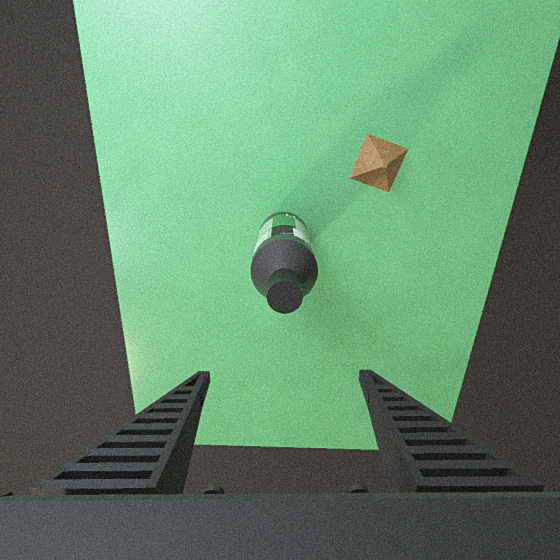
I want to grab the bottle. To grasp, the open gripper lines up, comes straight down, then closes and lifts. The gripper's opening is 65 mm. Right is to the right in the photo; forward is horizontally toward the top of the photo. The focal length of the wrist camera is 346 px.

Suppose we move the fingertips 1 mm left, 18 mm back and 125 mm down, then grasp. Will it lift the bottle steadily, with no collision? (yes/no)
yes

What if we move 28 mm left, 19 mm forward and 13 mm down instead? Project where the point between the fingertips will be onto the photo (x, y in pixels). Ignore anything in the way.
[221, 322]

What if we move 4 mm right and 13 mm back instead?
[294, 398]

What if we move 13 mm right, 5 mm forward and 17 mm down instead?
[310, 344]

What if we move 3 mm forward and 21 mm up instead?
[284, 402]

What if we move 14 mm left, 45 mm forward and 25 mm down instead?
[253, 259]

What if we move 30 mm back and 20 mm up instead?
[284, 466]

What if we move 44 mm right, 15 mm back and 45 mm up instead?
[416, 495]

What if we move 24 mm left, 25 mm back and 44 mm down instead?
[242, 363]
